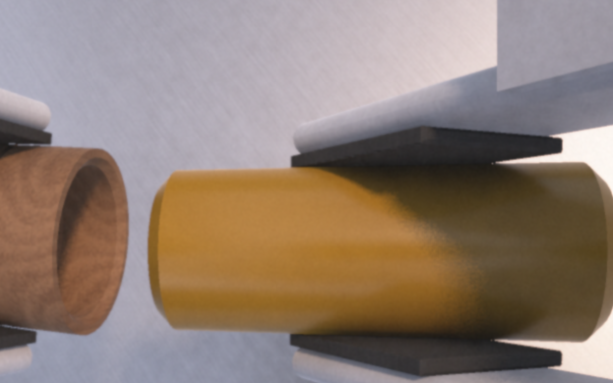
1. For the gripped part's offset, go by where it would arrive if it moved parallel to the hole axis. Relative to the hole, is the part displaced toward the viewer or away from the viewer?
Toward the viewer
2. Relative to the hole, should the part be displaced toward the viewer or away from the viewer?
Away from the viewer
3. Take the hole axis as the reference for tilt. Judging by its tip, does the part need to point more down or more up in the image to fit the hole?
up
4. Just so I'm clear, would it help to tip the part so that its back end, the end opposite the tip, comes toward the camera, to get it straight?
Yes
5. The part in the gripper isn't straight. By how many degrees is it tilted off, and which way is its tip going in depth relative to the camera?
3°, tip toward the camera
